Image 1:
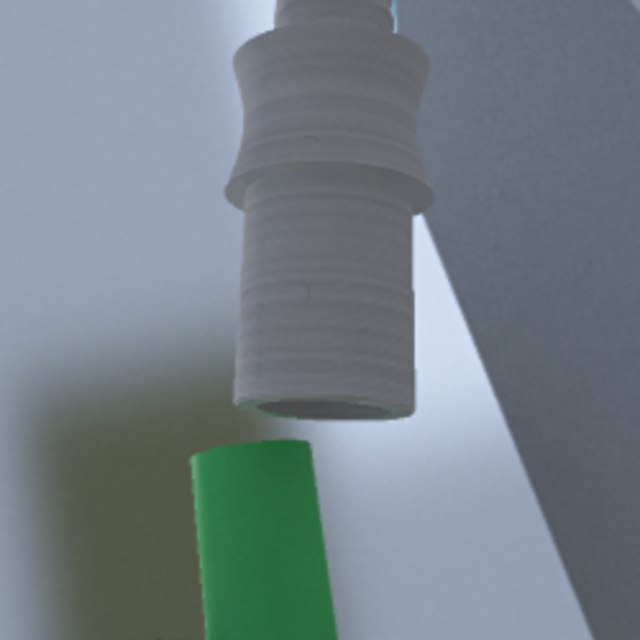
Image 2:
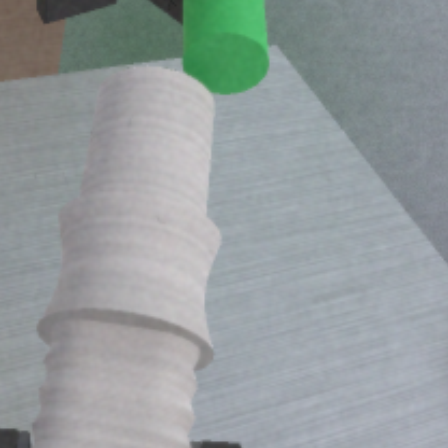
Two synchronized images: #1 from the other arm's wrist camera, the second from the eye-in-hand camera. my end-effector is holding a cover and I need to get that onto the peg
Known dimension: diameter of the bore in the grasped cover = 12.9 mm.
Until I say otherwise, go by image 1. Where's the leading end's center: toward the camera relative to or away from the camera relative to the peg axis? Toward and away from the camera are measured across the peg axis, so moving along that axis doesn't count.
toward

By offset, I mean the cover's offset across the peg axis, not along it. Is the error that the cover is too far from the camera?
No

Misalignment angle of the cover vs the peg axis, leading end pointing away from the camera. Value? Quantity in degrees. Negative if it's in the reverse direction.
3

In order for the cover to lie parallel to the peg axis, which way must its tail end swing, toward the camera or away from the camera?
away

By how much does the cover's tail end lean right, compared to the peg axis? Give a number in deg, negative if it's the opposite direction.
10

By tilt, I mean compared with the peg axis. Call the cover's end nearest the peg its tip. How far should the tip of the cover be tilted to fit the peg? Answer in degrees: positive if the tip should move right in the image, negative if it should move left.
+10°
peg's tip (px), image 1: (251, 451)
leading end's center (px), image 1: (324, 410)
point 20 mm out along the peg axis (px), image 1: (229, 261)
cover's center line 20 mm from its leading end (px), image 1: (328, 207)
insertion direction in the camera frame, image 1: [0.12, 0.88, -0.47]
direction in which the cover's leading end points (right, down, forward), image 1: [-0.05, 0.91, -0.42]
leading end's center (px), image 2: (155, 100)
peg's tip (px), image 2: (225, 64)
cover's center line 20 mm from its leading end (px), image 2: (139, 224)
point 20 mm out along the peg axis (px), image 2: (229, 175)
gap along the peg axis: 1.6 mm
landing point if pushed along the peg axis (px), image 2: (156, 92)
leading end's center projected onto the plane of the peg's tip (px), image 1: (326, 427)

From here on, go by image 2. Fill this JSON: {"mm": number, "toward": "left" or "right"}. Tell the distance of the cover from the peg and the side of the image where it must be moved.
{"mm": 10.0, "toward": "right"}

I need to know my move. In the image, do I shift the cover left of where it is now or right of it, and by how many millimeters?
Right of it, 10.0 mm
